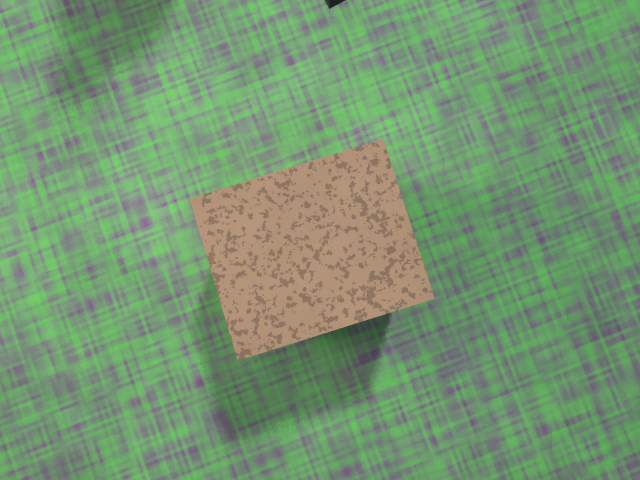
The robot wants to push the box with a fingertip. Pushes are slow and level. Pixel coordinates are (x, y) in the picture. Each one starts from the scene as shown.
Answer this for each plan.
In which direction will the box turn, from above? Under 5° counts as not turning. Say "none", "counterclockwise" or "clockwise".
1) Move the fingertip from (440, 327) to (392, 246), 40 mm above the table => counterclockwise
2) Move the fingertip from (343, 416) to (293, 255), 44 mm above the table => clockwise
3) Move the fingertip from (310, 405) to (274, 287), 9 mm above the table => clockwise
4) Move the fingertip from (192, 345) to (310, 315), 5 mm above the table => counterclockwise
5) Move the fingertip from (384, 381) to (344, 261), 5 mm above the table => counterclockwise
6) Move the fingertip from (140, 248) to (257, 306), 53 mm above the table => counterclockwise
